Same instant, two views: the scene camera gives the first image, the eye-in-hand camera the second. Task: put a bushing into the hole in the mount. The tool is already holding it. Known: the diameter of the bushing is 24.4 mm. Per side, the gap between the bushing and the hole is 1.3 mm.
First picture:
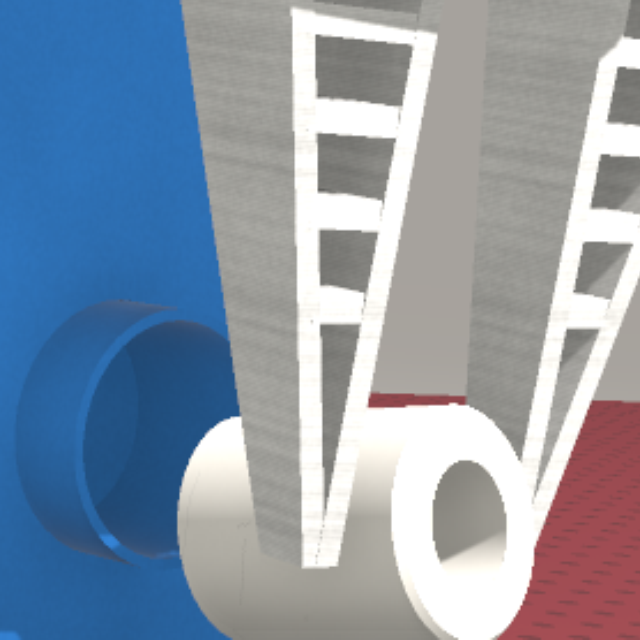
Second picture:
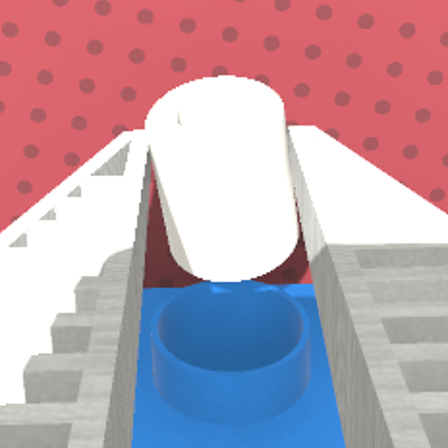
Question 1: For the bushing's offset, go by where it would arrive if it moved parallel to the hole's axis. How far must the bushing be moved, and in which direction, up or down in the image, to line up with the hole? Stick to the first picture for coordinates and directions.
8 mm up
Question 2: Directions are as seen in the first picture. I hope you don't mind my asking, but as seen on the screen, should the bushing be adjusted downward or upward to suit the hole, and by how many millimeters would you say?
Upward, 8 mm
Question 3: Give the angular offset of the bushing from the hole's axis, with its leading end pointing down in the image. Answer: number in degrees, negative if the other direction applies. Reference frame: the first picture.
11
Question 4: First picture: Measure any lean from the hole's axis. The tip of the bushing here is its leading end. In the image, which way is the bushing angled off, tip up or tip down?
Tip down
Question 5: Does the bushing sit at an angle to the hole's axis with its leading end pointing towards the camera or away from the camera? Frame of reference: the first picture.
Towards
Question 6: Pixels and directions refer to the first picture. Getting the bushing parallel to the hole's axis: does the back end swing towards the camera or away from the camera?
Towards
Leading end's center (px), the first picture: x=250, y=529
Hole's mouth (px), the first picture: x=173, y=439
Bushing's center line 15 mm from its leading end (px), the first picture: x=363, y=527
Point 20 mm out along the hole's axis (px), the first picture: x=301, y=464
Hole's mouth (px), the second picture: x=230, y=324
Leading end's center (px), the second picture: x=233, y=235
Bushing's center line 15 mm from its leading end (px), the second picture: x=223, y=172
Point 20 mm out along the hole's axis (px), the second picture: x=228, y=230
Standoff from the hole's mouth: 14 mm
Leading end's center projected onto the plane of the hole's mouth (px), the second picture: x=234, y=299
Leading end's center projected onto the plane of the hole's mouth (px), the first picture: x=161, y=508
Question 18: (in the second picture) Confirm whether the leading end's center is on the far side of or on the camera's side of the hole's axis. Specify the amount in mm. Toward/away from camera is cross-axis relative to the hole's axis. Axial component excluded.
8 mm to the far side
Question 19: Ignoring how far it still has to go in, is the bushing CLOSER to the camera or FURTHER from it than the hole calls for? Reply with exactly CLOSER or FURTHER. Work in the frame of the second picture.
FURTHER
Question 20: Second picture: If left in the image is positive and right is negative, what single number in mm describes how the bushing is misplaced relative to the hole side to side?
-1 mm
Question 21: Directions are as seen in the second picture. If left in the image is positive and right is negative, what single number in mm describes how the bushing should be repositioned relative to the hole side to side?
+1 mm
